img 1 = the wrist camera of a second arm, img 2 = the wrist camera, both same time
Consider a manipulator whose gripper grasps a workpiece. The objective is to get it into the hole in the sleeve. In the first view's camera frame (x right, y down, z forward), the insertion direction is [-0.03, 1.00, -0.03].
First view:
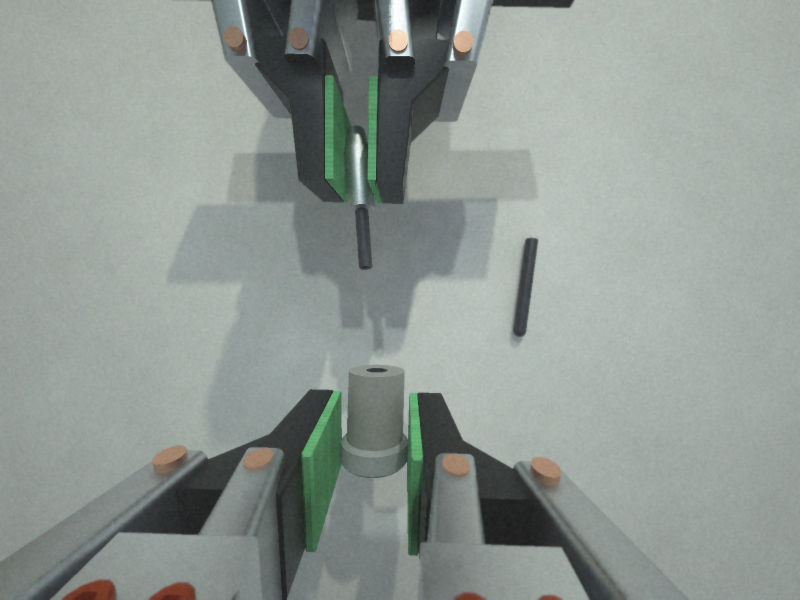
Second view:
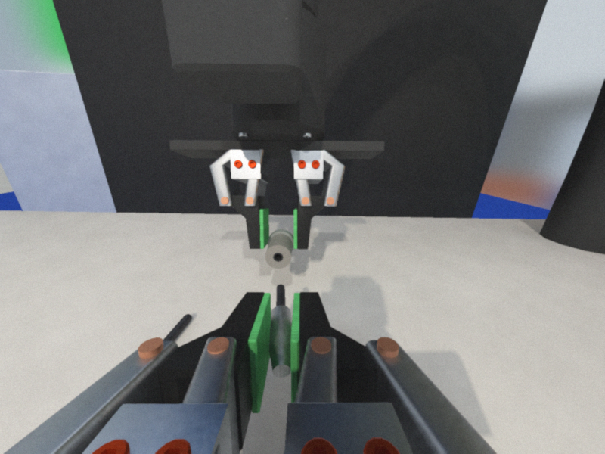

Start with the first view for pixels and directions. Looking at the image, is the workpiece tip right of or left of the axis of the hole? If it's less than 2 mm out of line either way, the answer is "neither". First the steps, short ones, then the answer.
Tip at (365, 269), hole at (377, 370)
Gap along the axis ≈ 29.5 mm
Pushed straight in, it lands at (362, 369)
Its miss has a component of 14.4 px left
Scale that way ≈ 3.45 px/mm
Offset = 14.4 / 3.45 = 4.2 mm
Answer: left
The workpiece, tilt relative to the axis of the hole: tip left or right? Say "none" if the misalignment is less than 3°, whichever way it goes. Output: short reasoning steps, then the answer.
Tip at (365, 269)
30 mm back along its center line: (358, 169)
If it were straight, that would be at (368, 169)
The difference has a component of 10.2 px left
At about 3.37 px/mm, that's 10.2 / 3.37 = 3.0 mm
Its tail end leans asin(3.0 / 30) = 6° that way, so its tip points right
Answer: right
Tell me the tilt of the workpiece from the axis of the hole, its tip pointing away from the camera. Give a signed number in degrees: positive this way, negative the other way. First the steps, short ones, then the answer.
If it were straight, the workpiece would be seen about 98° from end-on
It's seen about 99° from end-on
Its tail end leans 99 - 98 = 1° away from the camera, so its tip points towards the camera
Answer: -1
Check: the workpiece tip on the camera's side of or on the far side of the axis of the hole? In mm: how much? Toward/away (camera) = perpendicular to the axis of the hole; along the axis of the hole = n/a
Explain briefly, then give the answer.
The first view: tip at (365, 269), hole at (377, 370)
The second view: tip at (280, 287), hole at (278, 257)
Let g be the gap along the axis, d the offset away from the first view's camera, and s the offset to the right in the first view
s ≈ -4.2 mm
In the first view it looks 29.1 mm out along the axis: 0.98 g + 0.21 d + 0.01 s = 29.1
In the second view it looks 13.6 mm out along the axis: 0.46 g + 0.83 d + 0.3 s = 13.6
Solving: g = 29.4 mm, d = 1.6 mm
Answer: far side, 1.6 mm
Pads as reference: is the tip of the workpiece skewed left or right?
right
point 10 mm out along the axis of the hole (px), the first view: (378, 335)
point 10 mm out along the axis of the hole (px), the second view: (276, 265)
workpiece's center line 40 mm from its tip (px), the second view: (281, 365)
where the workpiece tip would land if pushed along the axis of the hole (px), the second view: (285, 258)
